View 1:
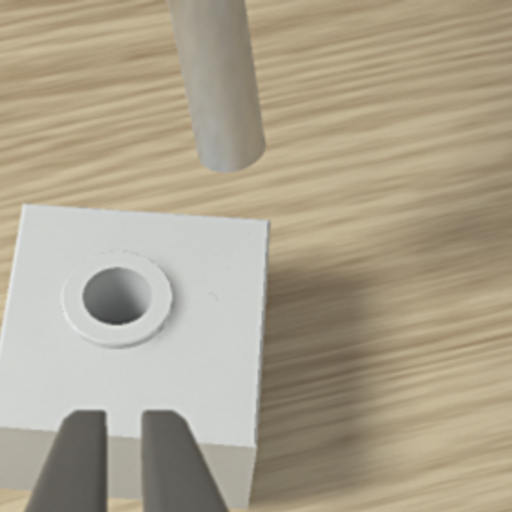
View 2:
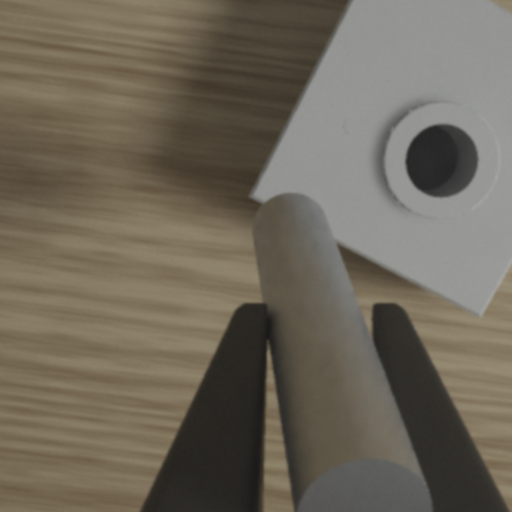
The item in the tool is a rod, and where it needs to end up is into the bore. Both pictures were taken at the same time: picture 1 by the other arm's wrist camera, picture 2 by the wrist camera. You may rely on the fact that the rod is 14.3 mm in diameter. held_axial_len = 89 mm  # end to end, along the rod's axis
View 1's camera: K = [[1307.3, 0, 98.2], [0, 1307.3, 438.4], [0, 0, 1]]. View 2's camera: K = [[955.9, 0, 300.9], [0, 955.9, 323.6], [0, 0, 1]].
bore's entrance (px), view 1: [117, 296]
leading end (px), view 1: [231, 149]
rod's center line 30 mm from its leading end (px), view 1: [211, 27]
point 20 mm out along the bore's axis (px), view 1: [114, 240]
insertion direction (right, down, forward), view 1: [0.04, 0.47, 0.88]
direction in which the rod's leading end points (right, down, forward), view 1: [0.21, 0.61, 0.76]
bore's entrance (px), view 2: [441, 161]
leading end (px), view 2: [290, 229]
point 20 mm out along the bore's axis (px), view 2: [457, 164]
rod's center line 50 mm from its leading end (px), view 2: [320, 347]
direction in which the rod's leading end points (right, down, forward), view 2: [-0.10, -0.42, 0.90]
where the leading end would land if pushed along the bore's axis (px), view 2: [291, 219]
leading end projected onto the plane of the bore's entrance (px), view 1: [226, 209]

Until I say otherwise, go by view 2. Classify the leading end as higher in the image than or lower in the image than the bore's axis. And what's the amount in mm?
lower, 12.0 mm

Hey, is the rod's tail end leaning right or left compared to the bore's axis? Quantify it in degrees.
right, 5 degrees

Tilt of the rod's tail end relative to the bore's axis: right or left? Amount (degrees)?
right, 5 degrees

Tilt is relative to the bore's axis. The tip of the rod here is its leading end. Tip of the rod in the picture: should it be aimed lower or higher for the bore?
lower

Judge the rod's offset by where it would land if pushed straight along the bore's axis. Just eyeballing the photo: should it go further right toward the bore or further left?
It should go further right.

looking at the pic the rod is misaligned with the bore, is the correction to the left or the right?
to the right
